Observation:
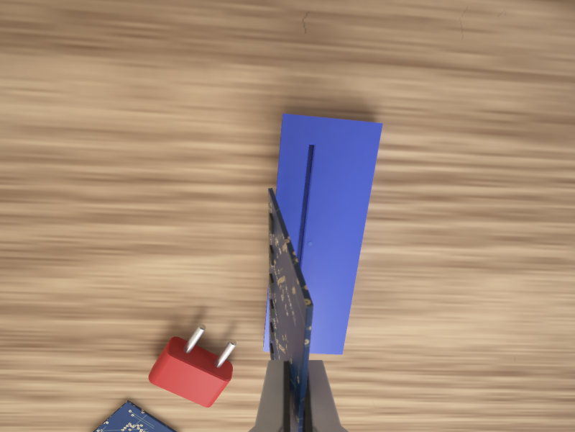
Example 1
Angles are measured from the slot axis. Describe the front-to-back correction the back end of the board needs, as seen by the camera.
Leaning toward the camera

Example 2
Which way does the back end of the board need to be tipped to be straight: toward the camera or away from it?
The back end needs to be tipped toward the camera.

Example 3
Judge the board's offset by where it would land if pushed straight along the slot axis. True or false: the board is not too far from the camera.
False

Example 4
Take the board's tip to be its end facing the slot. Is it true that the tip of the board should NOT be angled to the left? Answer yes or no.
yes

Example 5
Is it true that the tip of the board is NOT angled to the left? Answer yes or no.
no

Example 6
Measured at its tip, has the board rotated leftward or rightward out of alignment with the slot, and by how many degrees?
Leftward, 7°

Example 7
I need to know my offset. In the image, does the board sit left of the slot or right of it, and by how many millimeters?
Left of it, 16 mm

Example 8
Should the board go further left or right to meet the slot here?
right

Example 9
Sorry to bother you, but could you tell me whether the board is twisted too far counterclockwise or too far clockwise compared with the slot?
Counterclockwise
